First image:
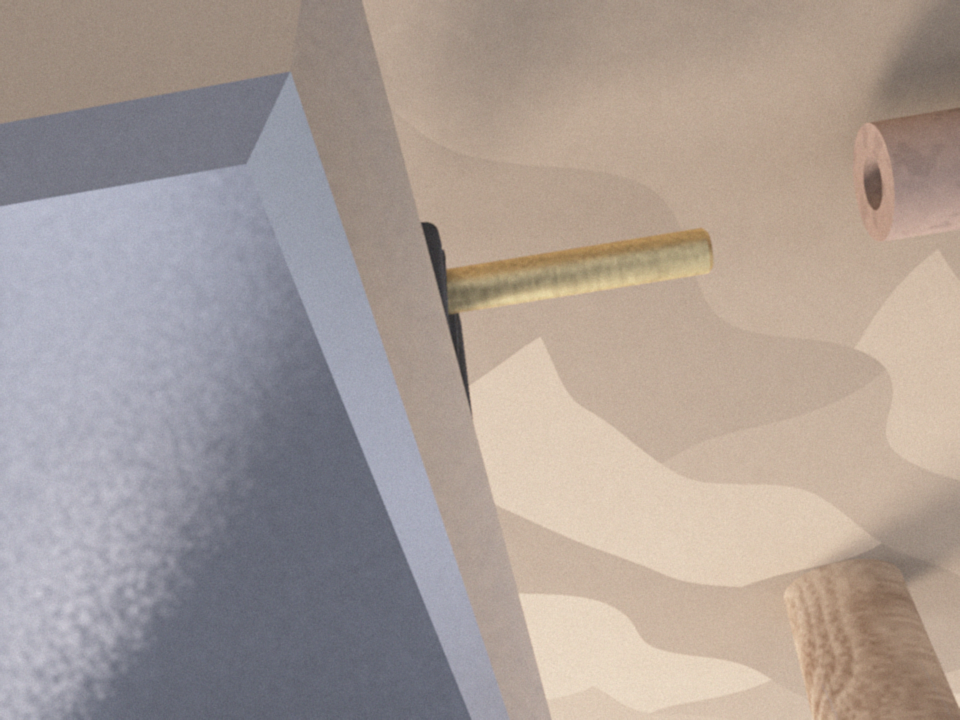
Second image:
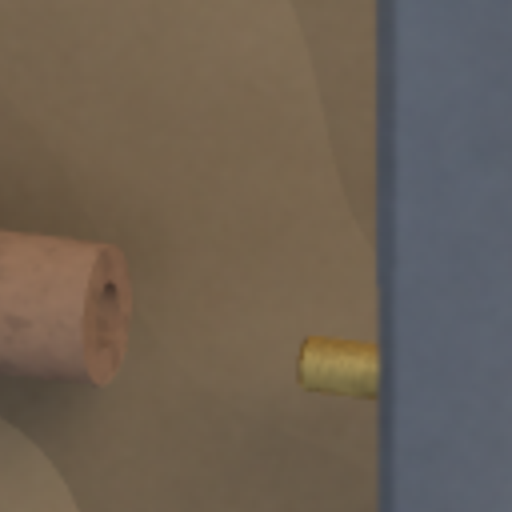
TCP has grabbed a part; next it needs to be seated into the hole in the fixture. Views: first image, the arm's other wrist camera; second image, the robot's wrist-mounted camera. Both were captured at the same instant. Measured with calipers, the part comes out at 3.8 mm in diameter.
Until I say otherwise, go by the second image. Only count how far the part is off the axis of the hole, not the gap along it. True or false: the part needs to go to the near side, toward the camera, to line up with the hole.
False
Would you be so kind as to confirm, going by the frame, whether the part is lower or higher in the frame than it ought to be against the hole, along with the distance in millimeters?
Lower, 1.6 mm
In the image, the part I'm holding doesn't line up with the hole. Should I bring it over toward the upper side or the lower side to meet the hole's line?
upper
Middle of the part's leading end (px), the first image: [709, 249]
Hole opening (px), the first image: [872, 182]
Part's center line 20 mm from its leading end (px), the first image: [470, 288]
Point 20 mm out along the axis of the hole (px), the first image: [632, 222]
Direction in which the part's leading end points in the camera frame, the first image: [0.99, -0.15, -0.08]
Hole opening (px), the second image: [108, 315]
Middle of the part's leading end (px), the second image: [302, 362]
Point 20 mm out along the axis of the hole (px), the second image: [397, 351]
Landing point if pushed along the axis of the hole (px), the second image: [87, 336]
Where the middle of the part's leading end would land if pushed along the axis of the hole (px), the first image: [887, 221]
